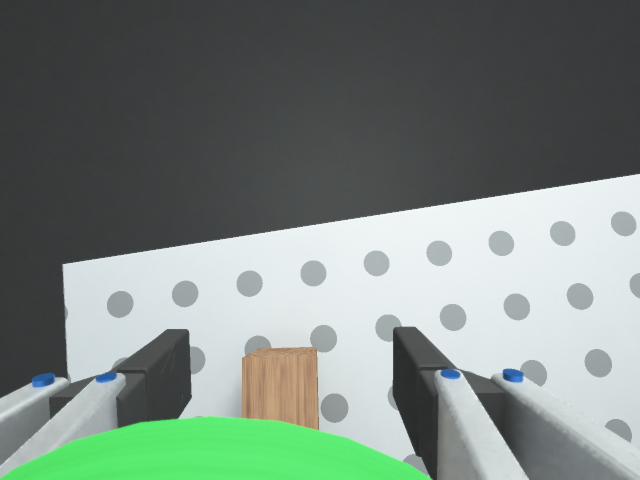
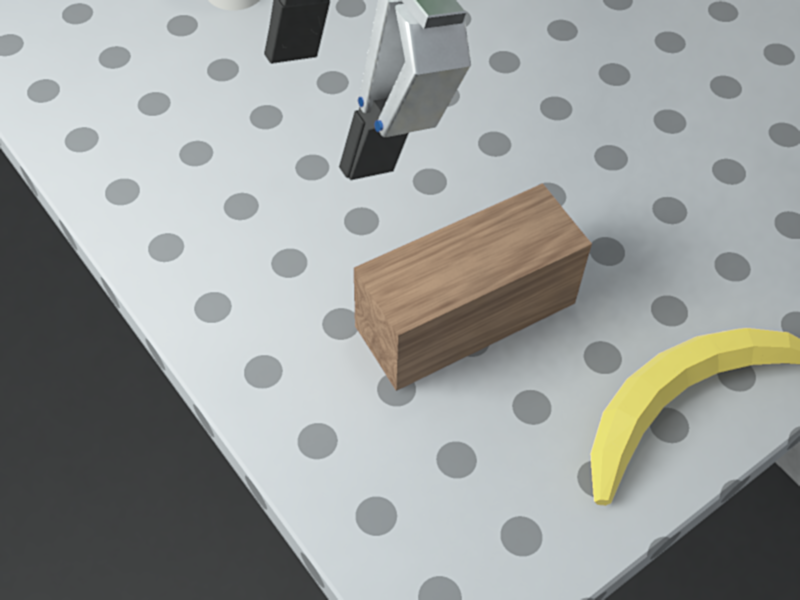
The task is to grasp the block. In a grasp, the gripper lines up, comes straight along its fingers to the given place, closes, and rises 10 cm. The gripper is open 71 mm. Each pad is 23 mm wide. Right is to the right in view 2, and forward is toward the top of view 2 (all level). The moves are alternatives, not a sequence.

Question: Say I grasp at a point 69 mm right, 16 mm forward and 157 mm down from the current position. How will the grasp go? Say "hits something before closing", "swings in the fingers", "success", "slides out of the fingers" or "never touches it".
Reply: success

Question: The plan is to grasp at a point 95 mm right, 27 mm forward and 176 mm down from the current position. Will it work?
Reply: Yes.

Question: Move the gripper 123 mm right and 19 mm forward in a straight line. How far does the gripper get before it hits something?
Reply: All the way

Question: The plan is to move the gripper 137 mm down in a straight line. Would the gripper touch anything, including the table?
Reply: No

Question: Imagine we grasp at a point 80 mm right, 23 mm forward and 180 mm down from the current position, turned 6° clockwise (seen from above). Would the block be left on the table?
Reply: No

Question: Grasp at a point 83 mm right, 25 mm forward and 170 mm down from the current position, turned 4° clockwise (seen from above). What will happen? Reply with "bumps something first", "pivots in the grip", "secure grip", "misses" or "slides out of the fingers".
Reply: secure grip

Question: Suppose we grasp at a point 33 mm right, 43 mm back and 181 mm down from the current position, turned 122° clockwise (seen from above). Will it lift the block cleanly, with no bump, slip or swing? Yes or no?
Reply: No

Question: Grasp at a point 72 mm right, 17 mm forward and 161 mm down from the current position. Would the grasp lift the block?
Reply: Yes.

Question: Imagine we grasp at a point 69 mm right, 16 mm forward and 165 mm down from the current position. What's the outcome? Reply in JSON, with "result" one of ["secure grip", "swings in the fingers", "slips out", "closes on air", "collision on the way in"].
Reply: {"result": "secure grip"}
